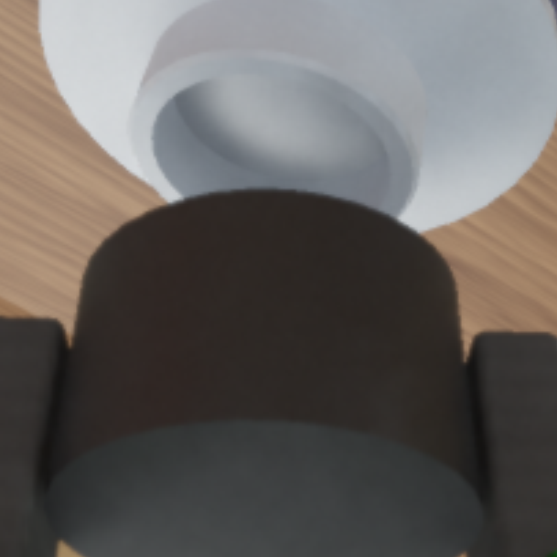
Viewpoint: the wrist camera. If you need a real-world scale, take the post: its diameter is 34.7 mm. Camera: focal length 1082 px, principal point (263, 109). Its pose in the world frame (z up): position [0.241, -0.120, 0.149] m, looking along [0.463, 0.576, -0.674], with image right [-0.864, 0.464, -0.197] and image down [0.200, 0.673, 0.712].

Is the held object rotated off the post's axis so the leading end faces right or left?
left

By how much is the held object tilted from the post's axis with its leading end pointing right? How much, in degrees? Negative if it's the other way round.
-9.7

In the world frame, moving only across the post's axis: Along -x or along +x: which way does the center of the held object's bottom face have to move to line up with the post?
+x

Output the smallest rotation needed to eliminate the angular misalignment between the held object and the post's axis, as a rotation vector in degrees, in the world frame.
[5, 9, 0]

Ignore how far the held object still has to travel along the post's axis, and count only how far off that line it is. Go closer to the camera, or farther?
Closer.

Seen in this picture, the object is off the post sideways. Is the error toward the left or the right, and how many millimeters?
Toward the right, 3.7 mm

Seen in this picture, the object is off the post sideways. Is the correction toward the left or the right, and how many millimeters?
Toward the left, 3.7 mm

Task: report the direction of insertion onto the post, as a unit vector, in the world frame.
[0.00, 0.00, -1.00]
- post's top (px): (269, 162)
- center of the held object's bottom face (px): (268, 304)
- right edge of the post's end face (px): (408, 197)
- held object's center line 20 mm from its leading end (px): (263, 485)
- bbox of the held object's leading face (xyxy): [81, 186, 457, 396]
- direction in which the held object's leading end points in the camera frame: [0.03, -0.73, 0.69]
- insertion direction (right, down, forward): [0.20, -0.71, 0.67]

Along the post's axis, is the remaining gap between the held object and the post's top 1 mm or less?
no
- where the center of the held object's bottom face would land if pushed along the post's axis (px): (297, 180)
